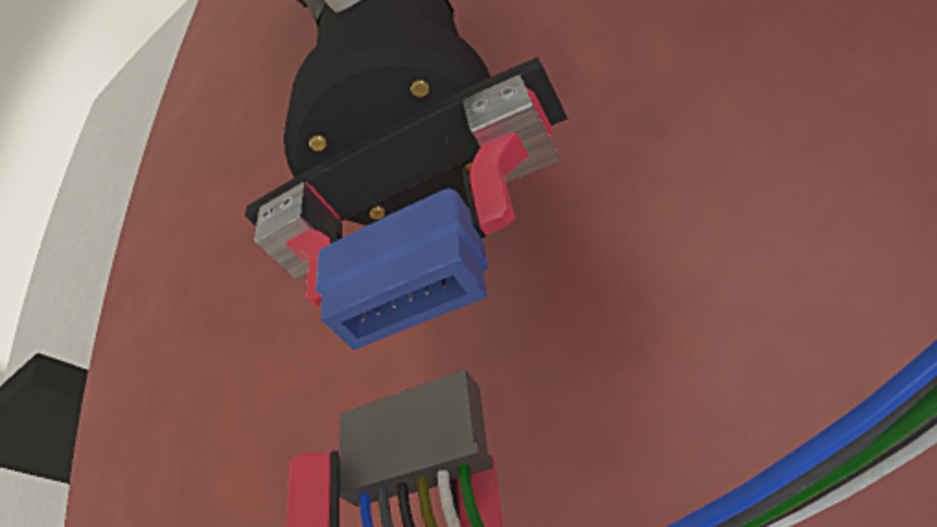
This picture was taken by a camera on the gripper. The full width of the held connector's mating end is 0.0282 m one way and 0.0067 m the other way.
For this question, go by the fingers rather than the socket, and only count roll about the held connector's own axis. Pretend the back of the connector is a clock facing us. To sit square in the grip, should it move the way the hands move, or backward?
It should move the way the hands move, 31.6°.

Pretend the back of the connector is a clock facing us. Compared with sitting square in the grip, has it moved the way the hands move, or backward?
It has moved backward, 31.6°.

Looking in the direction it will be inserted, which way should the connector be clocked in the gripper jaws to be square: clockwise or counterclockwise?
Clockwise
